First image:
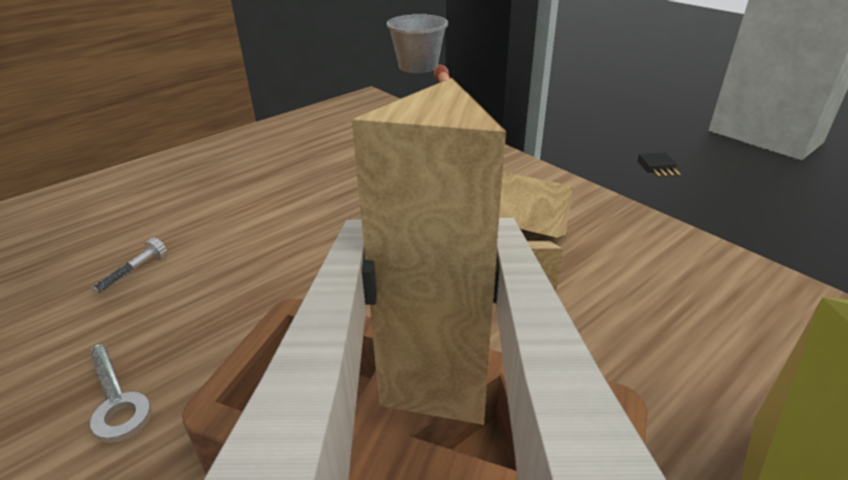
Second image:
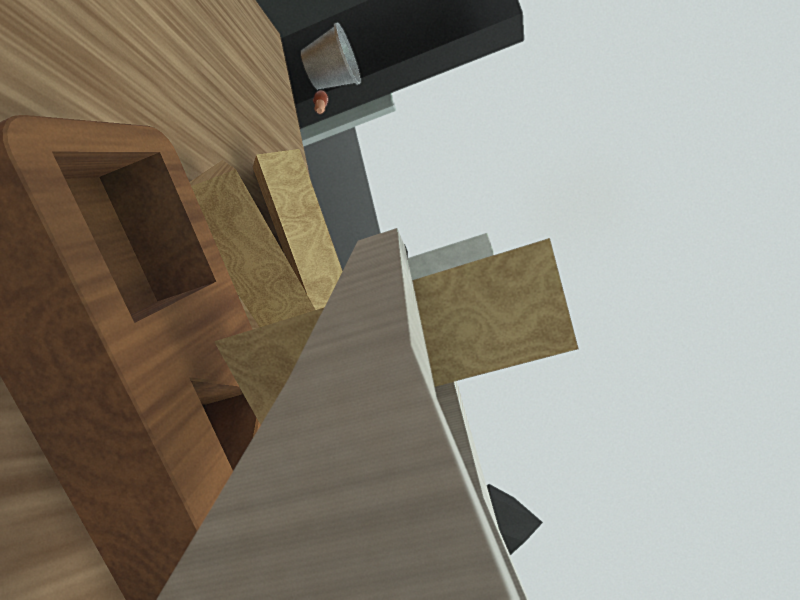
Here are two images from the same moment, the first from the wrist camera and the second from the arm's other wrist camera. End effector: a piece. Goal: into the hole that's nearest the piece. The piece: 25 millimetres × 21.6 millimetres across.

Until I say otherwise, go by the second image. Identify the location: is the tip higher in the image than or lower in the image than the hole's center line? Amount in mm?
10.3 mm higher

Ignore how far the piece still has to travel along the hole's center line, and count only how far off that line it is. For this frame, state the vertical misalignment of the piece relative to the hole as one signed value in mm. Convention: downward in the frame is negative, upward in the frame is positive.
+10.3 mm

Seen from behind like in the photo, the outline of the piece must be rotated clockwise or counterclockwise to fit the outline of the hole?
clockwise

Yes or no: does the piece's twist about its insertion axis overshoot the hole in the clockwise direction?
No

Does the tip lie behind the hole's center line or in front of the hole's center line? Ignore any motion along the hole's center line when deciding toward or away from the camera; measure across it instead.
in front
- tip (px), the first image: (437, 390)
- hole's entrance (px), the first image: (481, 425)
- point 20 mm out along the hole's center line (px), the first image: (485, 371)
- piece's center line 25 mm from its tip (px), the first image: (436, 316)
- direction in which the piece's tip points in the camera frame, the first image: [0.02, 0.81, 0.58]
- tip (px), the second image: (251, 371)
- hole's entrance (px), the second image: (235, 419)
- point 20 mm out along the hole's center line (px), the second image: (307, 400)
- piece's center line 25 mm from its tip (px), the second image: (347, 343)
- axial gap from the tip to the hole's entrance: 10.1 mm
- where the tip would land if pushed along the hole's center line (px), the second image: (214, 381)
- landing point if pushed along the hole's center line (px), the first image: (437, 416)

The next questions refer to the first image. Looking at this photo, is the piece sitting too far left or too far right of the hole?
It's sitting too far left.

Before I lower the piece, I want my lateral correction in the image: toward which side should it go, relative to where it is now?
The right.
